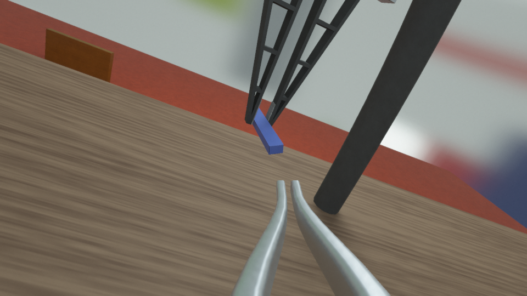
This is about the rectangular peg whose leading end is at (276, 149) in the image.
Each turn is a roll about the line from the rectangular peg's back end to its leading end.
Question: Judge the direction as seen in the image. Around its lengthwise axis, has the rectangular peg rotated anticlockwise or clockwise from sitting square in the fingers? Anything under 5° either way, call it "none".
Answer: Anticlockwise

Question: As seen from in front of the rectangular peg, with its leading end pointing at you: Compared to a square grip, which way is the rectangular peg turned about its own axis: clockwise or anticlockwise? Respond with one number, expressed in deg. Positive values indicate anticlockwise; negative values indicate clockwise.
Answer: 21

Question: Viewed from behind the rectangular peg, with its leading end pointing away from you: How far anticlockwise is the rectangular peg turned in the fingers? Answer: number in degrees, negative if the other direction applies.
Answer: -21

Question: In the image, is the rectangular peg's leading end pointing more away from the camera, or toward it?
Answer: Toward

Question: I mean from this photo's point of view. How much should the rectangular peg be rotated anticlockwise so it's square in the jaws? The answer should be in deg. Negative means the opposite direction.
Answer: -21
